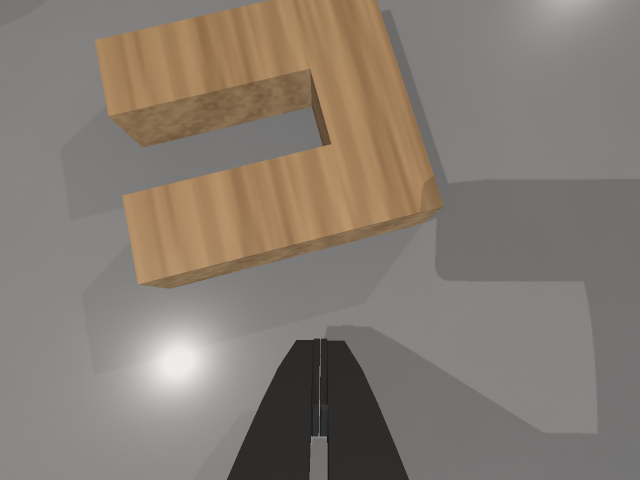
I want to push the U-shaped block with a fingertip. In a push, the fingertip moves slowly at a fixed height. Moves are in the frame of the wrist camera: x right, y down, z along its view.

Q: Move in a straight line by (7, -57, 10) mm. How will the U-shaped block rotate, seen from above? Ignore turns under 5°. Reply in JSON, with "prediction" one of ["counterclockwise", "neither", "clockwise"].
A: {"prediction": "counterclockwise"}

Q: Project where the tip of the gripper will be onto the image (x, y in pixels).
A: (340, 176)

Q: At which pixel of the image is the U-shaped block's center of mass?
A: (278, 133)

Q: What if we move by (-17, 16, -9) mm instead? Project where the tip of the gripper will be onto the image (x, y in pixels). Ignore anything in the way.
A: (259, 414)

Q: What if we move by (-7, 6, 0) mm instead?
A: (298, 372)

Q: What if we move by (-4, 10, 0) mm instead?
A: (308, 384)

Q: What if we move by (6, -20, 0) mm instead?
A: (338, 287)
